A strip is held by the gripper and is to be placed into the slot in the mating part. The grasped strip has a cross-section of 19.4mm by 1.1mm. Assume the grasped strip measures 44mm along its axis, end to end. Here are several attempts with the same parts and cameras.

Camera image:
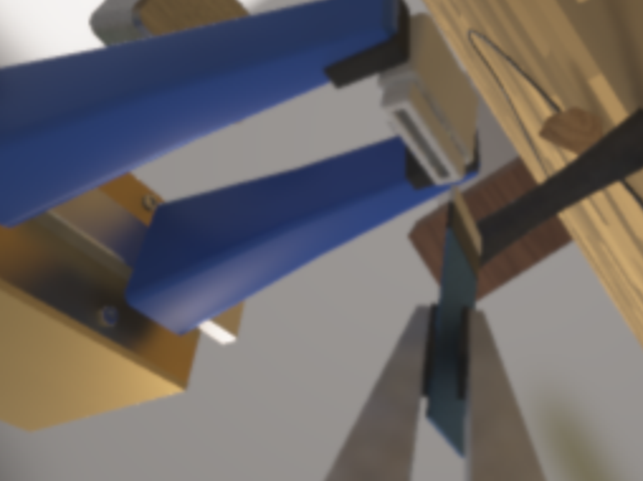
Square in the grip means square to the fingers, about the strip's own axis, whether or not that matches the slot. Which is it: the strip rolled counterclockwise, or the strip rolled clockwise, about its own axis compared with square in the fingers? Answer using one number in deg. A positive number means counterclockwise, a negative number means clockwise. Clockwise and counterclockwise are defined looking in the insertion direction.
19

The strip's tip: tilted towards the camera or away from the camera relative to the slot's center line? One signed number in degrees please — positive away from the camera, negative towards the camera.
0

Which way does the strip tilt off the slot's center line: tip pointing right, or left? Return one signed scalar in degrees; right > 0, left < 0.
0

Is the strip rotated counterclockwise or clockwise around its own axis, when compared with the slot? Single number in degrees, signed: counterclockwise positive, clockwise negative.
-8

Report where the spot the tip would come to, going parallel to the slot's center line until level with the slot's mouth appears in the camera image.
[468, 196]

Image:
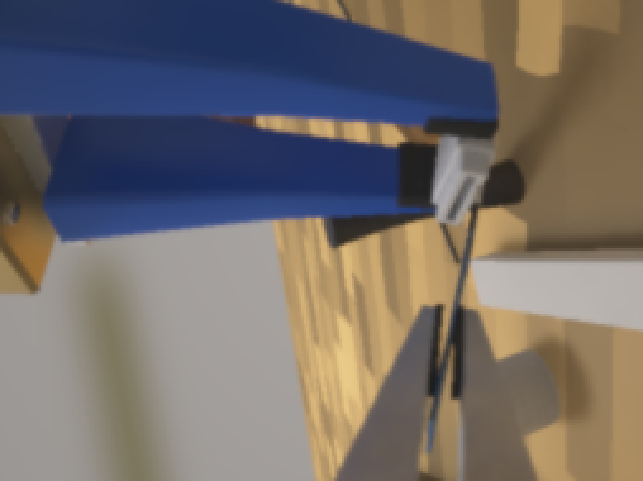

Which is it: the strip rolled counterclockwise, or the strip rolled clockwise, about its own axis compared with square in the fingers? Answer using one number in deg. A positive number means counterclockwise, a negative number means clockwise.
0

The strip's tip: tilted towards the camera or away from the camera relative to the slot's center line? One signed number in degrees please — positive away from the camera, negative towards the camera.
3

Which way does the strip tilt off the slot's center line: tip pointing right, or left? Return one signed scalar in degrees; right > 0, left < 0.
6

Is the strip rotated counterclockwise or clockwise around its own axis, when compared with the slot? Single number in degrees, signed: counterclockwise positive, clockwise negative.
12

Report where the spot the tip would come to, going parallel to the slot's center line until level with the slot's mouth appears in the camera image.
[479, 169]

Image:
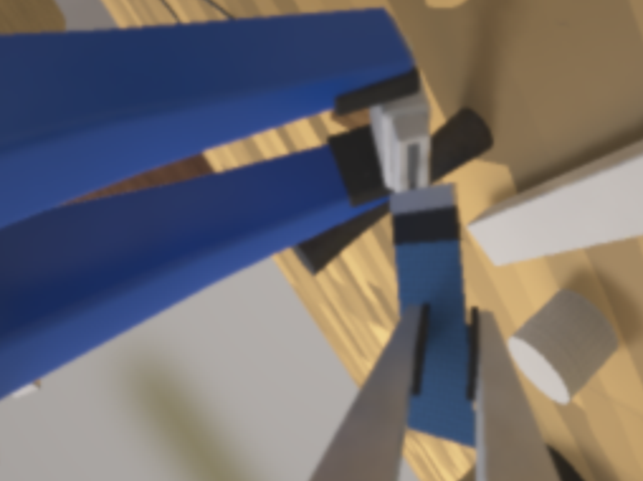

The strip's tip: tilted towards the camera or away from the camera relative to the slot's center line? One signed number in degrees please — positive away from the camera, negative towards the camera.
-25

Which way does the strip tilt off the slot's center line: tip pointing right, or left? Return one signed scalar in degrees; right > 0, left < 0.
11

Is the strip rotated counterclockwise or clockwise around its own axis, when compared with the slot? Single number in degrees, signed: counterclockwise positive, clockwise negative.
-31

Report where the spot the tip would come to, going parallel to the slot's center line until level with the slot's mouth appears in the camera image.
[414, 165]

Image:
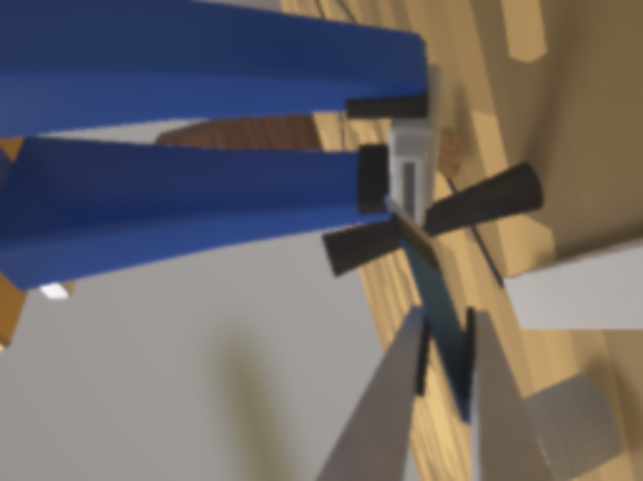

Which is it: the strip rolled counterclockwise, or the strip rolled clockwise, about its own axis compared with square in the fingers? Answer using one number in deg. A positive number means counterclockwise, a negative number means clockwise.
25

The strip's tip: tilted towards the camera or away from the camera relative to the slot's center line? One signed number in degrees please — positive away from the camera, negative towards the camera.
5

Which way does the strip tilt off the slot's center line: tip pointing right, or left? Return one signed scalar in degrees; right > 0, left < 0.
-23

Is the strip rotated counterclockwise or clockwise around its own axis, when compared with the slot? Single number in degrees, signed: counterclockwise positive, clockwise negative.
25

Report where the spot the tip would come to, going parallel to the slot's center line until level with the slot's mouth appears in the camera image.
[409, 204]

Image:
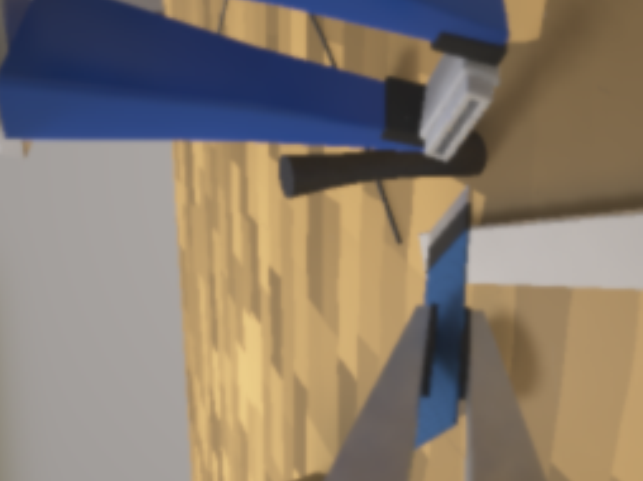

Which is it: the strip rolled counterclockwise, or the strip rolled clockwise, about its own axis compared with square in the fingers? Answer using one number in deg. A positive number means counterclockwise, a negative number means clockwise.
-21

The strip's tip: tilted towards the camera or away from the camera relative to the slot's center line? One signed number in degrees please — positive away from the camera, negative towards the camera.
0

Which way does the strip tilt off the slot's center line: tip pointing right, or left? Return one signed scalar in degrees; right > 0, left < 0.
0

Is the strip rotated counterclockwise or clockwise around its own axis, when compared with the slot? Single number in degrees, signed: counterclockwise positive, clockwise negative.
0

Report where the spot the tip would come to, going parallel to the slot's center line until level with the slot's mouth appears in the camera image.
[457, 130]

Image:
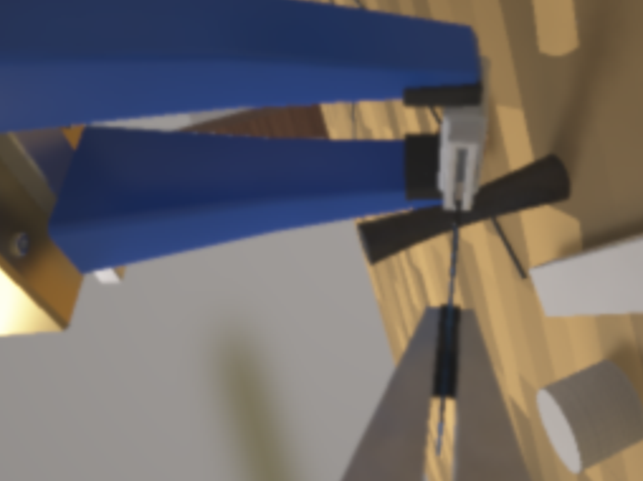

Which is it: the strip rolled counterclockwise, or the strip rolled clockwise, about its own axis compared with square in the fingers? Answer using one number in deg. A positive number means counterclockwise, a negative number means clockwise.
0

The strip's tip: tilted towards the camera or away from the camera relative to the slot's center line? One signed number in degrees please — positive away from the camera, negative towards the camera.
0

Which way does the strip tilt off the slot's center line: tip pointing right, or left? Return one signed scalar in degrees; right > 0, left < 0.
0

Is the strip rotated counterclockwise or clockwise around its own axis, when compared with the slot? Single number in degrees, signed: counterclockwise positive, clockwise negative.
0

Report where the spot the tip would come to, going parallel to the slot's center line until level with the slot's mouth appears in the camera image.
[460, 179]

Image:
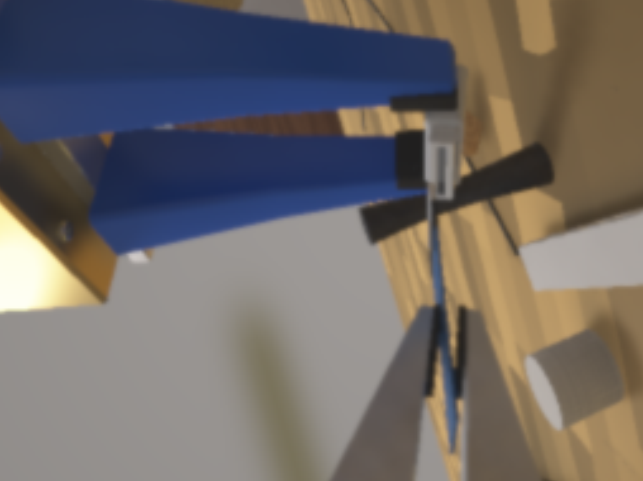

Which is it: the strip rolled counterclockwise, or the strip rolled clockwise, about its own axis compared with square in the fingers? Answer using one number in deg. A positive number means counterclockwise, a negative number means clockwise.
0

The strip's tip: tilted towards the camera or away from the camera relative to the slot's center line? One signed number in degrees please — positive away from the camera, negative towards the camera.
4

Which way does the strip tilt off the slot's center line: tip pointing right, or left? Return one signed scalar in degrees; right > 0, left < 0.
-10

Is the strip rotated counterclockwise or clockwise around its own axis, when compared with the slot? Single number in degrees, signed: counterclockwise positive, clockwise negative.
-1

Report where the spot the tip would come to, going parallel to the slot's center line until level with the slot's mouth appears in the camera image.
[439, 130]

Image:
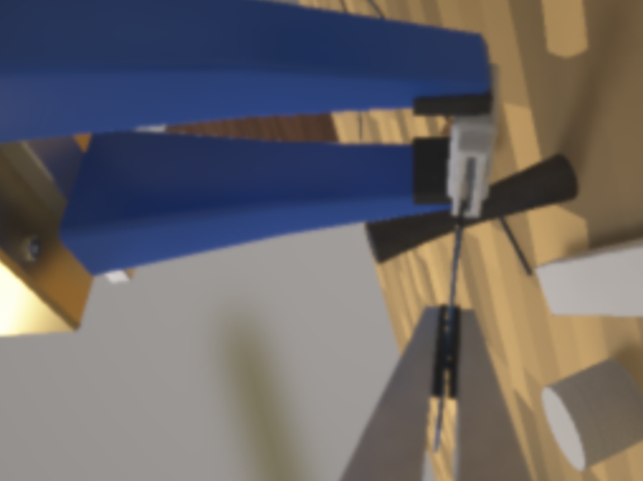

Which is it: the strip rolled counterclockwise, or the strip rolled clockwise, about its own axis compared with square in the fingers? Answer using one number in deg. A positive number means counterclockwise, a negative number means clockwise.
-1

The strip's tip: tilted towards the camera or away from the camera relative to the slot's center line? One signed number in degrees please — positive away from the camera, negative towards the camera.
-2

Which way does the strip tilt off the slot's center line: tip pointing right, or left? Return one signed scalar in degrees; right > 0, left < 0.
1

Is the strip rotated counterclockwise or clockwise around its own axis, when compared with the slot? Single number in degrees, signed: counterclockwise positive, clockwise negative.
-1

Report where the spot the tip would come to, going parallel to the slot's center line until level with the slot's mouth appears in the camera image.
[463, 179]
